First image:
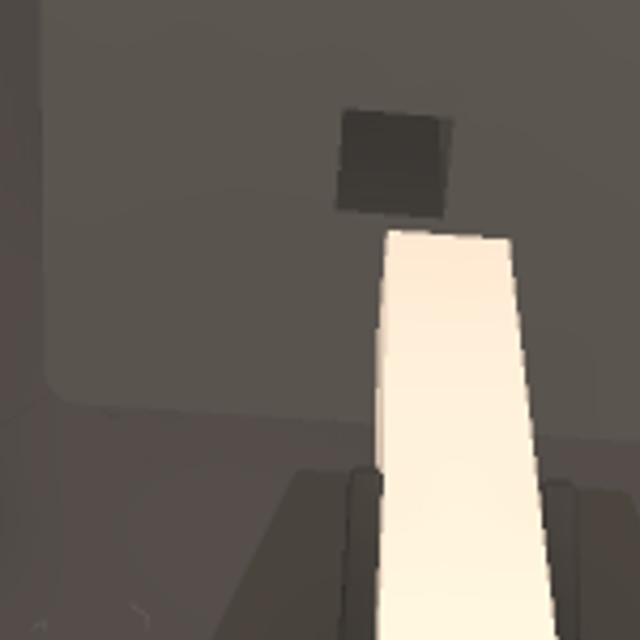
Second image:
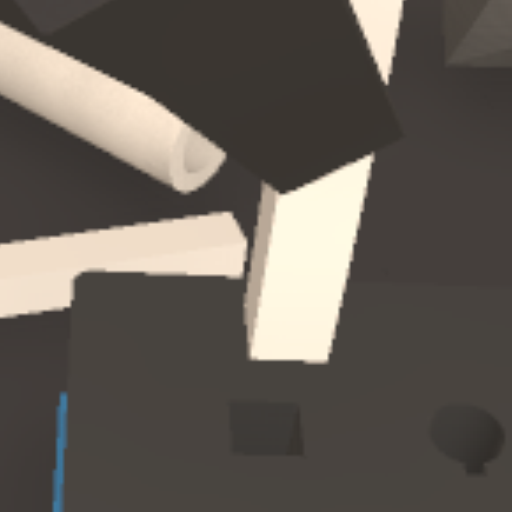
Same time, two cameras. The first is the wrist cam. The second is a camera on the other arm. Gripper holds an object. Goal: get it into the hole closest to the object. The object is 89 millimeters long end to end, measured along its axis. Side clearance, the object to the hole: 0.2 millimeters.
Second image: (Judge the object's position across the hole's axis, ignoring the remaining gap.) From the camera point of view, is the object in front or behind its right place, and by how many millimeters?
In front, 4.5 mm
